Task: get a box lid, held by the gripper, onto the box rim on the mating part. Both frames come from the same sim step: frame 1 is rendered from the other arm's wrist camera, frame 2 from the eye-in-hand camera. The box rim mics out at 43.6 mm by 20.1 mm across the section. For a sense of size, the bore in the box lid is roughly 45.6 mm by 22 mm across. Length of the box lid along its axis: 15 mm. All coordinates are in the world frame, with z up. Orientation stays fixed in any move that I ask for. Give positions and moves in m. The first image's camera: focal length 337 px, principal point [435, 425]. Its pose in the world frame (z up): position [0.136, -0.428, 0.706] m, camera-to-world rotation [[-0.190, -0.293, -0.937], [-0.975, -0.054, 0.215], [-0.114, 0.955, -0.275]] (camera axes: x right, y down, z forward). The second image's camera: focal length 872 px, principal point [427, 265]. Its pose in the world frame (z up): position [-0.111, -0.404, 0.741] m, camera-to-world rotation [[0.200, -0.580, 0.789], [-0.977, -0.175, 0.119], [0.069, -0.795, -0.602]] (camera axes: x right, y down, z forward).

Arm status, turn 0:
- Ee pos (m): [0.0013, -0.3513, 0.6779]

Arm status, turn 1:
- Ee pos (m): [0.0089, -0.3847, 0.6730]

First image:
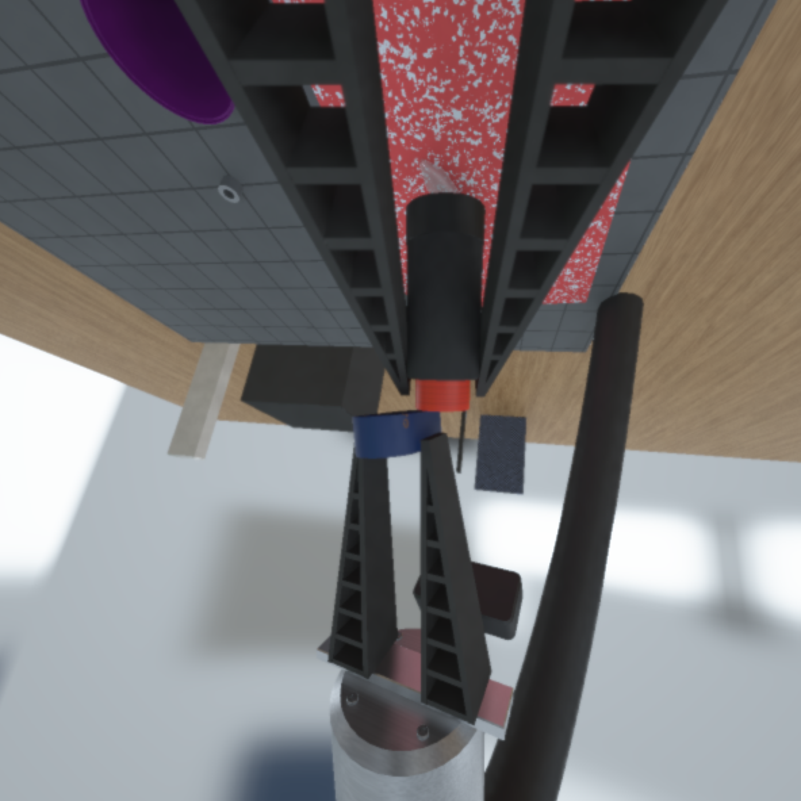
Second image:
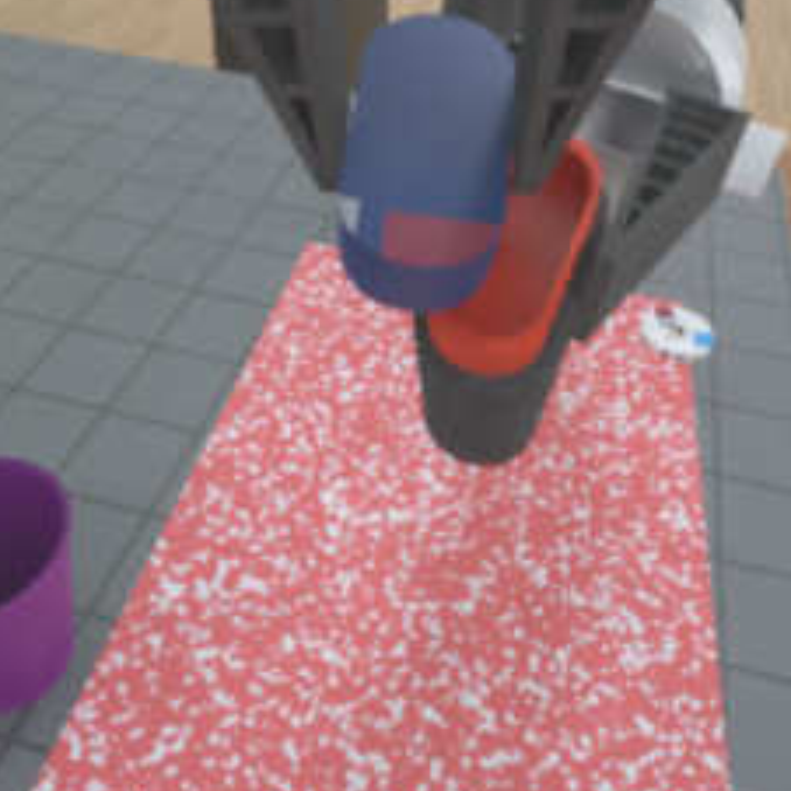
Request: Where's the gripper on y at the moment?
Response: -0.3847
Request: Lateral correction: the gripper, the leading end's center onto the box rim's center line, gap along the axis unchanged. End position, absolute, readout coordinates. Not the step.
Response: [0.0053, -0.4015, 0.6711]
